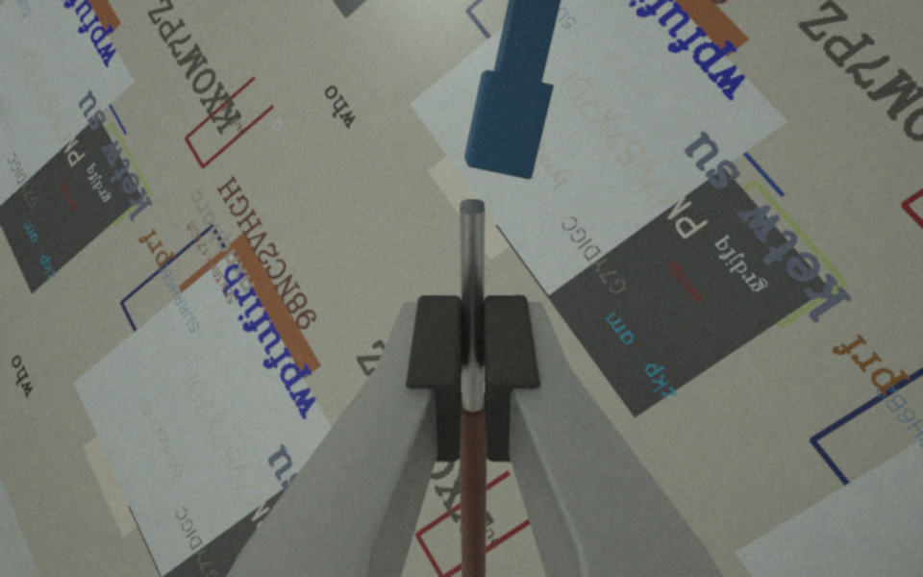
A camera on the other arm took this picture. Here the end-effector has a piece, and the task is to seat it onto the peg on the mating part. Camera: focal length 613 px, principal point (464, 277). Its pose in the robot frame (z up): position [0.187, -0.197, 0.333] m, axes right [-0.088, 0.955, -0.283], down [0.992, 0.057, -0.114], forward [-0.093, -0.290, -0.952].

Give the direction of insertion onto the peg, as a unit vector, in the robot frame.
[0.82, -0.08, -0.57]

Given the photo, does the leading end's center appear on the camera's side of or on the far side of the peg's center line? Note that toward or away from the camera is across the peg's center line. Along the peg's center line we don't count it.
Far side

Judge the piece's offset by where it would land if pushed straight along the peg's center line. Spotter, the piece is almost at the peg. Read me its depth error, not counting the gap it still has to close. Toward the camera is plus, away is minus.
-9 mm

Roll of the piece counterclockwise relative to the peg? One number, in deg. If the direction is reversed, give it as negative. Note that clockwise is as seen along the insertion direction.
2

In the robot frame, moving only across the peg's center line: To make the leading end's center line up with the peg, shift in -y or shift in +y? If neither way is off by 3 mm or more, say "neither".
neither

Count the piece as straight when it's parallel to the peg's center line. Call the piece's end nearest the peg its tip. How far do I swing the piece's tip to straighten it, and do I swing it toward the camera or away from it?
14°, away from the camera

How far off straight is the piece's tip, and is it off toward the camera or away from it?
14°, toward the camera

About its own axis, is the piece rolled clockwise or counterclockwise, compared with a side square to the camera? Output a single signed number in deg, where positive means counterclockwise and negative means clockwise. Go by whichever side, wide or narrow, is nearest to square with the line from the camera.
7

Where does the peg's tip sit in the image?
(472, 206)

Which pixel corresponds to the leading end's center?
(495, 169)

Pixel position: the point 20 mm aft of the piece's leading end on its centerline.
(526, 33)

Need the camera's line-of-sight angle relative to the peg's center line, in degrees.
67 deg

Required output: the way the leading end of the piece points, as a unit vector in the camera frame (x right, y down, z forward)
[-0.21, 0.94, 0.26]

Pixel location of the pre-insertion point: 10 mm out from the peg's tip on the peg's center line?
(472, 137)

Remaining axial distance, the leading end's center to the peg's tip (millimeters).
2 mm

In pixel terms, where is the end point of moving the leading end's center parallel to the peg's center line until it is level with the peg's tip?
(495, 183)

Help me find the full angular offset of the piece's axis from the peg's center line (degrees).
18 deg
